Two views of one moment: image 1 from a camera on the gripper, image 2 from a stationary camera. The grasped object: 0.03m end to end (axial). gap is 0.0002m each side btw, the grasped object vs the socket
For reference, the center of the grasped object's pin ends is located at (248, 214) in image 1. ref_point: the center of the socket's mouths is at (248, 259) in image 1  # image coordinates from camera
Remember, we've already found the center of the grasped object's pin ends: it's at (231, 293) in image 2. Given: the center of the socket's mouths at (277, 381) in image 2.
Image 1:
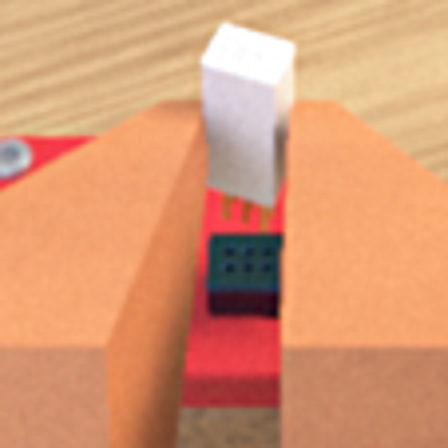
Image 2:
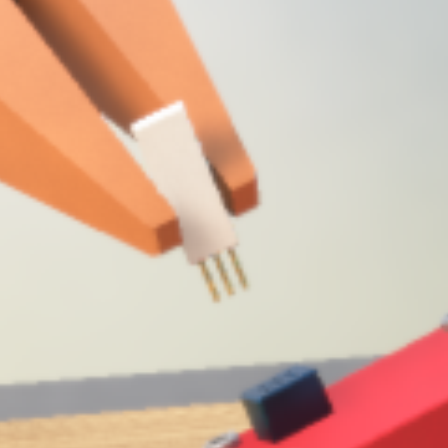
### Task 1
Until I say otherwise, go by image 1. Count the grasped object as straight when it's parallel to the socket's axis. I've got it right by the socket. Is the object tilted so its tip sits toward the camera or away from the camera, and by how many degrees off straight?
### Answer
Tip toward the camera, 2°
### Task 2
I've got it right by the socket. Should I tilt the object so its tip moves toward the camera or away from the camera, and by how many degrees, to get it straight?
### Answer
Tip away from the camera, 2°
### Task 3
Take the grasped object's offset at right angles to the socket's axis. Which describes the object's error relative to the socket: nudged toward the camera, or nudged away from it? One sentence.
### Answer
It's nudged toward the camera.
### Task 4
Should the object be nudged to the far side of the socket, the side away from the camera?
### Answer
Yes
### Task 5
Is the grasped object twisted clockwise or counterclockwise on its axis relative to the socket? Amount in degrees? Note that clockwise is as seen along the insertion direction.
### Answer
clockwise, 20°
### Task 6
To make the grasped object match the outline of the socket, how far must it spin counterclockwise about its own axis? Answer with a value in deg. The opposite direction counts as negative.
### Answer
20
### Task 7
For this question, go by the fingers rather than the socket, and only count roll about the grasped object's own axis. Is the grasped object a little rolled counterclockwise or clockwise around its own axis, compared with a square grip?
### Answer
clockwise
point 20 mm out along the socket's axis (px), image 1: (244, 174)
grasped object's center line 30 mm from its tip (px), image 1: (248, 53)
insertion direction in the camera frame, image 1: [-0.01, 0.66, 0.75]
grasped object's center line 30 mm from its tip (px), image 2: (157, 116)
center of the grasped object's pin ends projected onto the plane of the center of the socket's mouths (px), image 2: (267, 380)
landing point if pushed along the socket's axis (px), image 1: (251, 279)
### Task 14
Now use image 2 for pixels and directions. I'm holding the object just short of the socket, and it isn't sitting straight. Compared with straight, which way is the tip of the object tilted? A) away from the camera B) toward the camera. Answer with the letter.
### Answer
A
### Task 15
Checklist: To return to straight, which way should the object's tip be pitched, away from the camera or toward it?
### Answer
The tip should be pitched 2° toward the camera.
